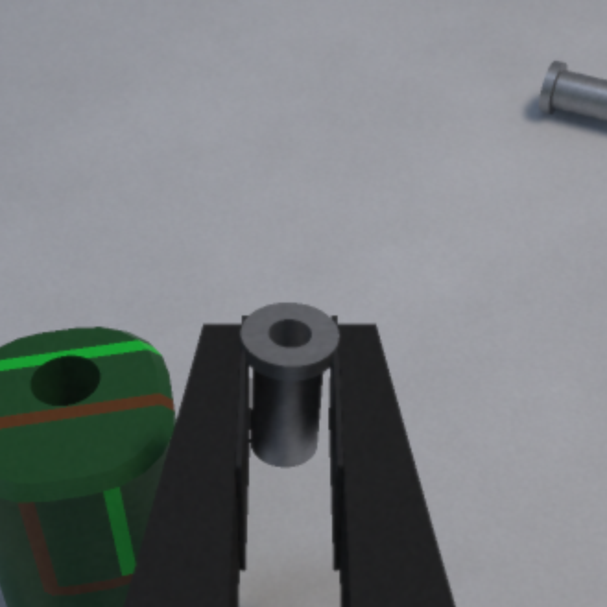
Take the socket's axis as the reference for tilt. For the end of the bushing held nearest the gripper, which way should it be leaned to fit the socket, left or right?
left
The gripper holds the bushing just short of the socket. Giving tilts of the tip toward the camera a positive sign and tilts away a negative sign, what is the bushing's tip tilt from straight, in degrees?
+3°
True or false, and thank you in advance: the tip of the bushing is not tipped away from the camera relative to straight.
True
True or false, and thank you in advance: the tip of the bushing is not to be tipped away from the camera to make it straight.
False
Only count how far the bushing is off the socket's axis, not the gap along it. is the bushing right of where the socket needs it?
yes
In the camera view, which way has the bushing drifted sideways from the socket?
To the right
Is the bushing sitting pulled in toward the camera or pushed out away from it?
Pulled in toward the camera, 17.0 mm.
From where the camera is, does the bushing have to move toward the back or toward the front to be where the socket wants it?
back
